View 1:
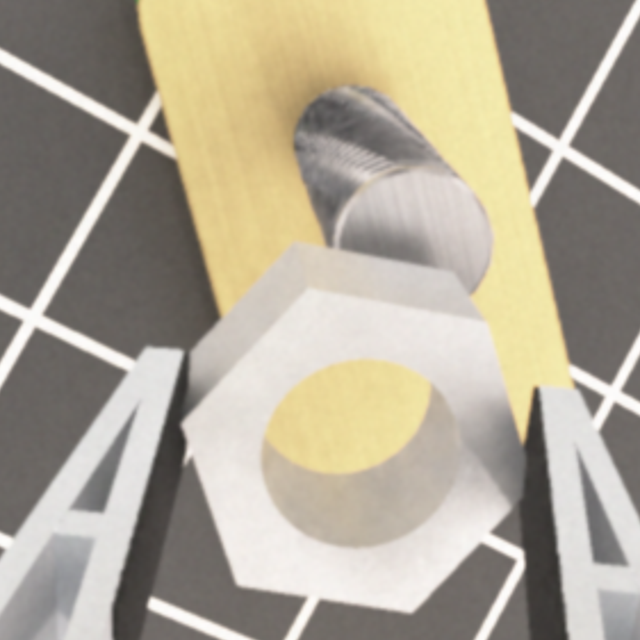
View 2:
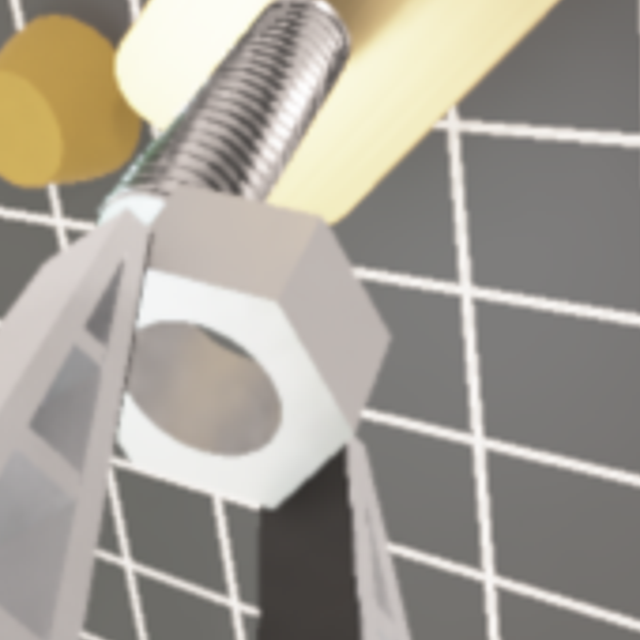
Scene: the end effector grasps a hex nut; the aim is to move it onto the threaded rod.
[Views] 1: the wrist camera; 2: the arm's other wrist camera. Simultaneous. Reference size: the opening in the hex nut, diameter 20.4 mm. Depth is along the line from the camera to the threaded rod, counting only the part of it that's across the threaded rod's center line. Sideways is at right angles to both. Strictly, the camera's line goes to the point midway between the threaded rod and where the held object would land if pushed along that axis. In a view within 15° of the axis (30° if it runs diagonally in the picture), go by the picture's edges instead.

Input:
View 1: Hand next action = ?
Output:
Move the hex nut 14 mm to the right and 10 mm toward the viewer. Then slide it straight on.
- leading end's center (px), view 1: (341, 389)
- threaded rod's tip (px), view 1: (414, 246)
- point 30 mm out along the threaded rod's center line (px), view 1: (465, 331)
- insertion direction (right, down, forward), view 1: [-0.10, -0.15, 0.98]
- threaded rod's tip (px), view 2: (155, 251)
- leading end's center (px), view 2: (249, 299)
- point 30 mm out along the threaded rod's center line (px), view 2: (50, 401)
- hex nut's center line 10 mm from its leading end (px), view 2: (221, 350)
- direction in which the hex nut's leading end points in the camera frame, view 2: [0.39, -0.46, 0.80]
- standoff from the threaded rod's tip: 8 mm
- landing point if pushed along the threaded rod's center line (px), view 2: (269, 263)
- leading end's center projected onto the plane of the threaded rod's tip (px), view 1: (334, 364)
